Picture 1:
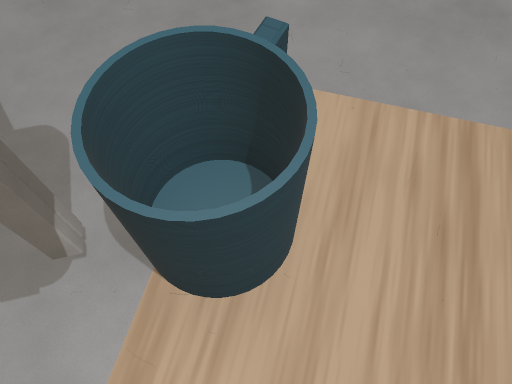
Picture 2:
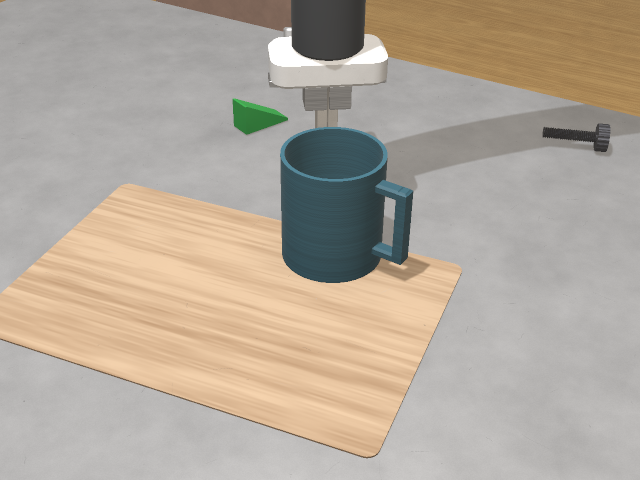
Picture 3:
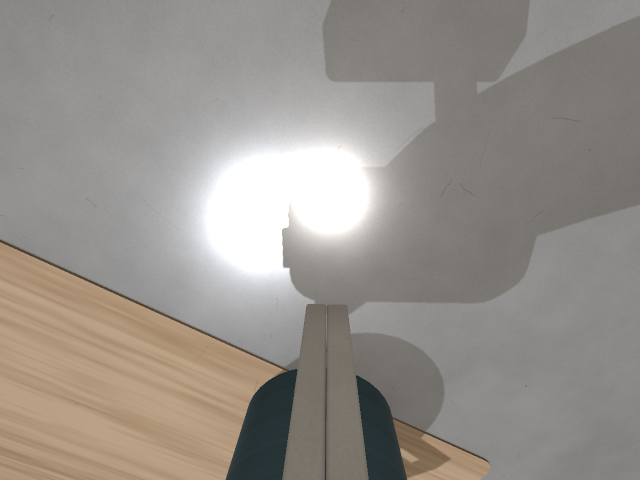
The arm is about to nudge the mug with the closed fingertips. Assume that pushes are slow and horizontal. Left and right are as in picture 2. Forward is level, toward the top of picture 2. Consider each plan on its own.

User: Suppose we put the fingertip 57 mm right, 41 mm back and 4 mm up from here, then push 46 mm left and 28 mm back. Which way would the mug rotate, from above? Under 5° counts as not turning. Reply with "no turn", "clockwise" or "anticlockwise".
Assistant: anticlockwise

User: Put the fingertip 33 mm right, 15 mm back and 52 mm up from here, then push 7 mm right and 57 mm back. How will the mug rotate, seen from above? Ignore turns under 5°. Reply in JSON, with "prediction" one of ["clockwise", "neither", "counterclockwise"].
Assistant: {"prediction": "clockwise"}

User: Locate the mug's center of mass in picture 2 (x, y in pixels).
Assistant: [338, 213]

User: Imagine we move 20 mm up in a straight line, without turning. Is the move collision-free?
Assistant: Yes

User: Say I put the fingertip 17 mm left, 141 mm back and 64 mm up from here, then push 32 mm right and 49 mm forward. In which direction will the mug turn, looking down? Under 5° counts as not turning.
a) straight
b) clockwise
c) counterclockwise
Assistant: c

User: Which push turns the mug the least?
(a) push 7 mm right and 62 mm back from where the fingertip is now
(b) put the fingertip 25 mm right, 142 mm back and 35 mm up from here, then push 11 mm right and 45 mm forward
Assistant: (a)

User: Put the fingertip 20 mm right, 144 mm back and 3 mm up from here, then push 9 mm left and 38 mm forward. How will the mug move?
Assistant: It slides along with almost no turn.

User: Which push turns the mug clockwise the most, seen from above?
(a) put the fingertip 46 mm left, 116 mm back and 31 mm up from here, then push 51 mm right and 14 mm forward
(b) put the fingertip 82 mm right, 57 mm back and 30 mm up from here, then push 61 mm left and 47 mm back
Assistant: (b)
